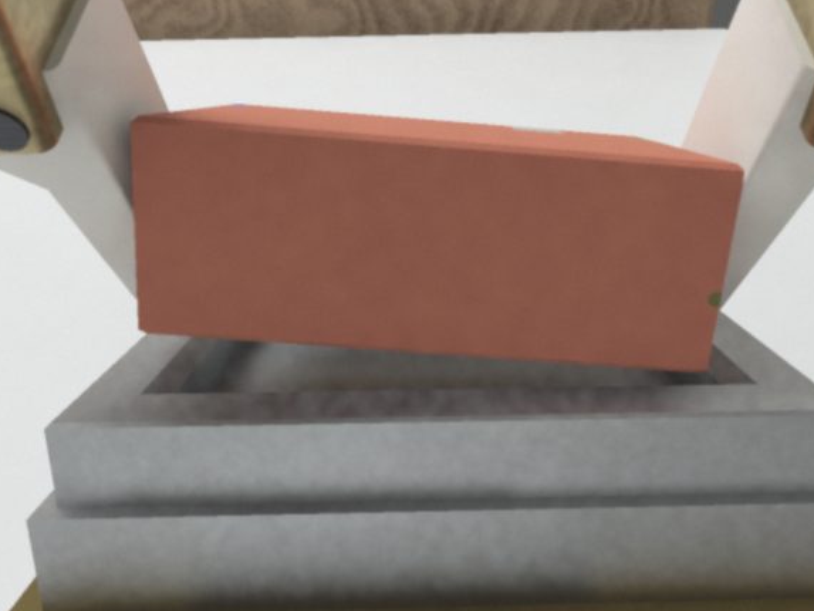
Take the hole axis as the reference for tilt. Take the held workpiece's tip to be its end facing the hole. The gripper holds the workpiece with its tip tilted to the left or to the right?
The tip is tilted to the left.
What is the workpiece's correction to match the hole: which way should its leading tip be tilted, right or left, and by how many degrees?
Right, 5 degrees
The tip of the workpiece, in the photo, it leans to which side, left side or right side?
left
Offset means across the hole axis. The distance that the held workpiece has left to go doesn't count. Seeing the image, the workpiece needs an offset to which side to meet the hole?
The right
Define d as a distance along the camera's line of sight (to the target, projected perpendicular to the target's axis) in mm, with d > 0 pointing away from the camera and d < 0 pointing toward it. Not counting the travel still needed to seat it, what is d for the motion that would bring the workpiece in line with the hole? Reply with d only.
4.8
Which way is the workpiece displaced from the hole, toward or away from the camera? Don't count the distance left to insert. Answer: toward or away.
toward
